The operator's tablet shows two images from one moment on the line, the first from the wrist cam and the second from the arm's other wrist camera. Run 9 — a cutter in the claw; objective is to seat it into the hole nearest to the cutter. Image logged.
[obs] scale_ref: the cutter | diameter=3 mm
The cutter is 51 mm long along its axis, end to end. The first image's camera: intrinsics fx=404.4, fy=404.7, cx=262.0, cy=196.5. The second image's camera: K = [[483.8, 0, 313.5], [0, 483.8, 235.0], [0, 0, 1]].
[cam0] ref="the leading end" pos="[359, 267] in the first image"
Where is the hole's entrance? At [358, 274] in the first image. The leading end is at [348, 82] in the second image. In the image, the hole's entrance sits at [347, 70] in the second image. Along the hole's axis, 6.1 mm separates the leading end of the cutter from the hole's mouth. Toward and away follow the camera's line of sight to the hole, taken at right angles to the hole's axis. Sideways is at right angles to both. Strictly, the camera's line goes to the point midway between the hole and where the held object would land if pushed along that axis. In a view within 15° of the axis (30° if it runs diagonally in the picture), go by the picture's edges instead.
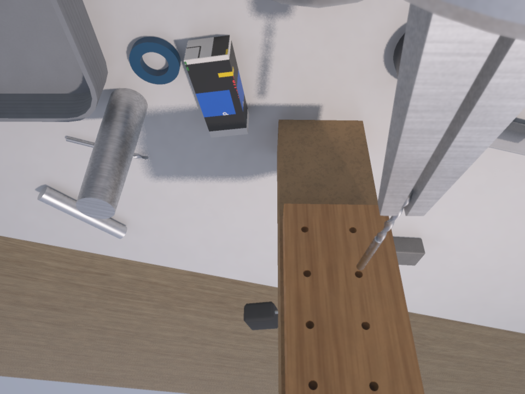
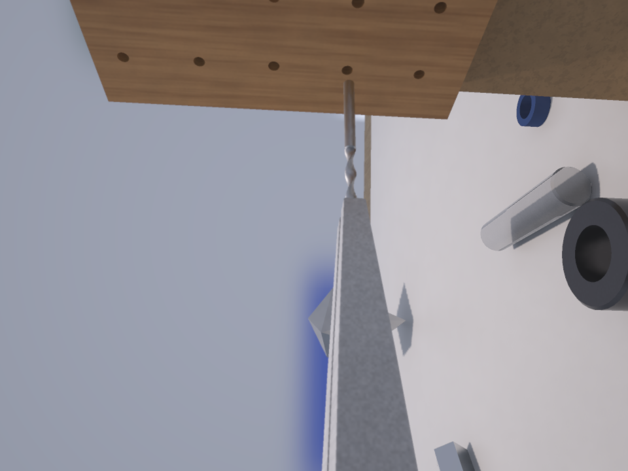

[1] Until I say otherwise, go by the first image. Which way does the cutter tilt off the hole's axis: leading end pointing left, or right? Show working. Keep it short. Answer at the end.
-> Leading end at [359, 267]
30 mm back along its center line: [385, 228]
If it were straight, that would be at [377, 227]
The difference has a component of 8.2 px right
At about 3.06 px/mm, that's 8.2 / 3.06 = 2.7 mm
Its back end leans asin(2.7 / 30) = 5° that way, so its leading end points left
=> left
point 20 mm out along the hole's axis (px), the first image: [369, 250]
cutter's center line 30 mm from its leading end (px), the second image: [350, 171]
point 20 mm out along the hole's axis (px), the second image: [349, 120]
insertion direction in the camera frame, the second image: [0.00, -0.85, 0.52]
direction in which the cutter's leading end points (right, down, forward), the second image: [0.01, -0.90, 0.44]
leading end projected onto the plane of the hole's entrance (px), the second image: [347, 68]
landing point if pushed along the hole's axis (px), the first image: [356, 274]

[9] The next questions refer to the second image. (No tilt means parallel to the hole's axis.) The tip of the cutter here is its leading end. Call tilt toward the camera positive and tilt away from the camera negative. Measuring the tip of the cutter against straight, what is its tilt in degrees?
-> +5°
